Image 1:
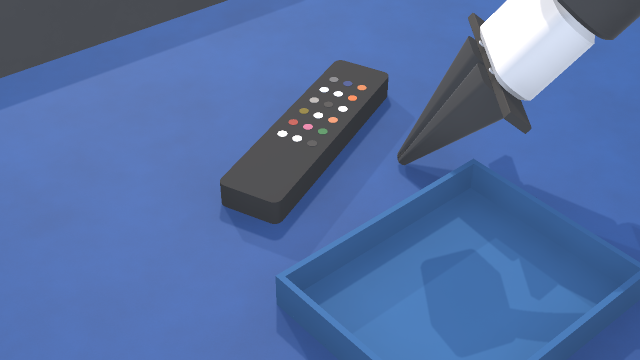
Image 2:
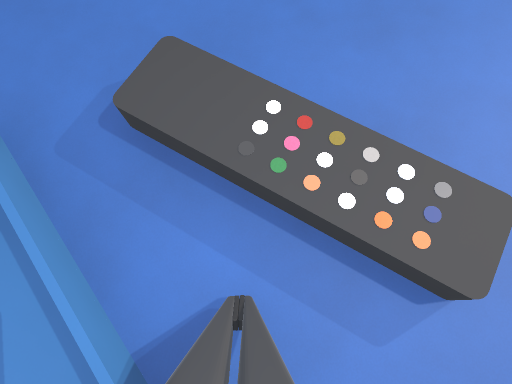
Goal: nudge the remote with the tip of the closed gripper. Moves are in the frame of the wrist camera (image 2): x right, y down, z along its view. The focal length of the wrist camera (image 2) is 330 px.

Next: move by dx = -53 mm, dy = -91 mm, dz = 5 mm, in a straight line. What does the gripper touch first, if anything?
Nothing

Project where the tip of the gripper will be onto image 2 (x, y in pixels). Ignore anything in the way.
(118, 86)

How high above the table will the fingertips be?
30 mm
